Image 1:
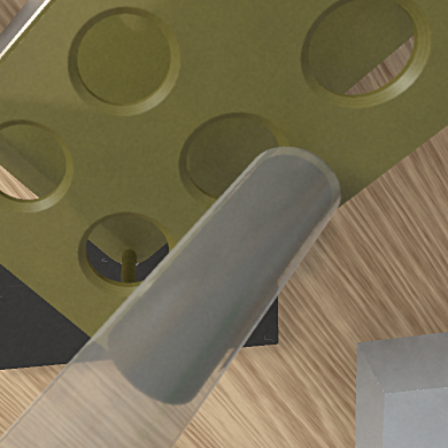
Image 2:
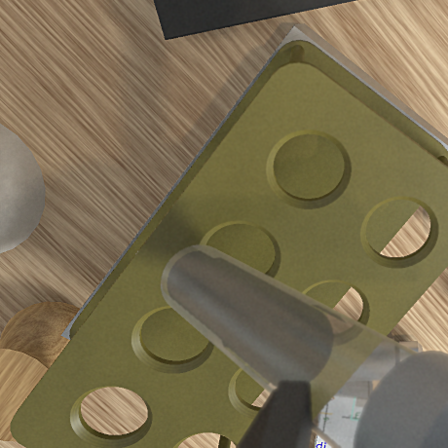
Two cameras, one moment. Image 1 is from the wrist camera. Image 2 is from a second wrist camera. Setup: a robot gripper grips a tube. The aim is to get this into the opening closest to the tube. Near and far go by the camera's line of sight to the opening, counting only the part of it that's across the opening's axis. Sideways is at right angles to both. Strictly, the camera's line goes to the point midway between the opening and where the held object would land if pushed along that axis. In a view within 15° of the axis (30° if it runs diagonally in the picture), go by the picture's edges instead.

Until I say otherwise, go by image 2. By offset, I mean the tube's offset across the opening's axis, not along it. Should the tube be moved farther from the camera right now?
No

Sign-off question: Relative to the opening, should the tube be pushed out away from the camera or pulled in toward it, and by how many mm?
In toward the camera, 3.9 mm

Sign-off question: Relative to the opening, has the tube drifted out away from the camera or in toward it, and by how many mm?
Out away from the camera, 3.9 mm

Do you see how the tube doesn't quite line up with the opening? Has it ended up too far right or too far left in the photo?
It's ended up too far left.

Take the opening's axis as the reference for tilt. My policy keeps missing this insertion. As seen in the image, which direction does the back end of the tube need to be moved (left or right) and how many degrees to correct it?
Left, 24 degrees

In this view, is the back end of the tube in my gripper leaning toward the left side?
No

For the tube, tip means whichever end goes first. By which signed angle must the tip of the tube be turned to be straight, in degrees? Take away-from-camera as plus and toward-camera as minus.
-22°
